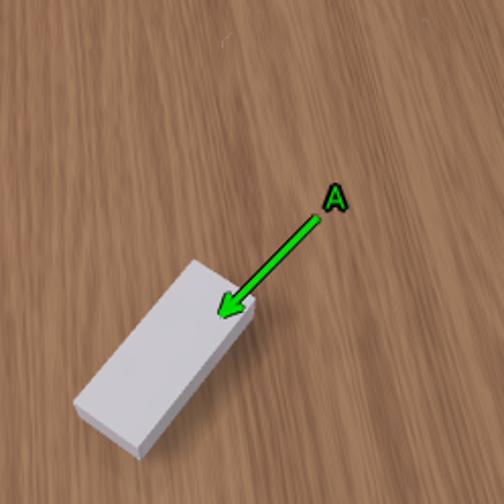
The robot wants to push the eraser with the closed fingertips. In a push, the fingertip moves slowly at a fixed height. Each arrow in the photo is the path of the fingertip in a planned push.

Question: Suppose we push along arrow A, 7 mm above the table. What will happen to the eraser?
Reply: It slides along with almost no turn.
